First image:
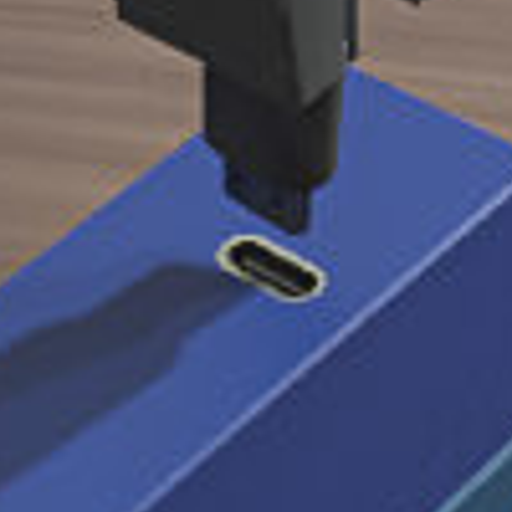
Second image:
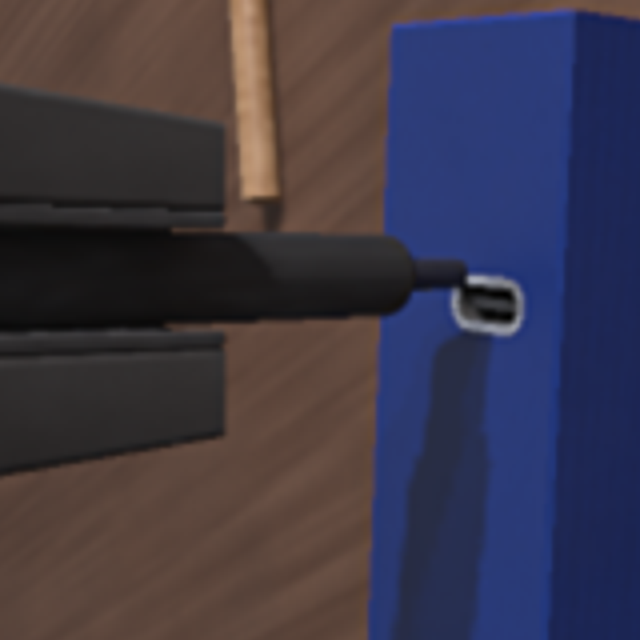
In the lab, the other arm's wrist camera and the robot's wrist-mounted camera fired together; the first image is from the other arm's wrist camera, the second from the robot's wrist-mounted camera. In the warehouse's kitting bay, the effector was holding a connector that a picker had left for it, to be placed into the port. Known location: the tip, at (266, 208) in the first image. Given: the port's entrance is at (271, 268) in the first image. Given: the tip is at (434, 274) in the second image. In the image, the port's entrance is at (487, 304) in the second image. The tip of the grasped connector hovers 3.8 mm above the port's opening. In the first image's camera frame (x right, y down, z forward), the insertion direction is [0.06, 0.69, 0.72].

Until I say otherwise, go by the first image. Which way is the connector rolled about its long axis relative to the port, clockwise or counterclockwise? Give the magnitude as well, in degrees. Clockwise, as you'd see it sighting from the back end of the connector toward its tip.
counterclockwise, 4°
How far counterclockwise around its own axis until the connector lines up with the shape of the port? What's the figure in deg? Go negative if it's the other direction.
-4
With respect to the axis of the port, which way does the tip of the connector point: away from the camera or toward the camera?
away
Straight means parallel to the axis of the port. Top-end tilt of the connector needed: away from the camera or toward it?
The top end needs tilting 10° away from the camera.
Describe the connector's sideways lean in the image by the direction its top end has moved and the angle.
Right, 8°
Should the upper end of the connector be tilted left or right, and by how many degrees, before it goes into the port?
Left, 8 degrees
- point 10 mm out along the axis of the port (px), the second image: (375, 305)
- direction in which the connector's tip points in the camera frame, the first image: [-0.10, 0.58, 0.81]
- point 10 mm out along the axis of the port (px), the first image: (255, 174)
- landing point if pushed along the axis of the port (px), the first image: (272, 243)
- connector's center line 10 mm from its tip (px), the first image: (270, 124)
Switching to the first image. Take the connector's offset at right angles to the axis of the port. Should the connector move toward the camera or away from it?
toward
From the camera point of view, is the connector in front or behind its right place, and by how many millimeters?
Behind, 3.0 mm
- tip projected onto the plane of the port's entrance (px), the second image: (475, 275)
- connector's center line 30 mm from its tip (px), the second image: (85, 279)
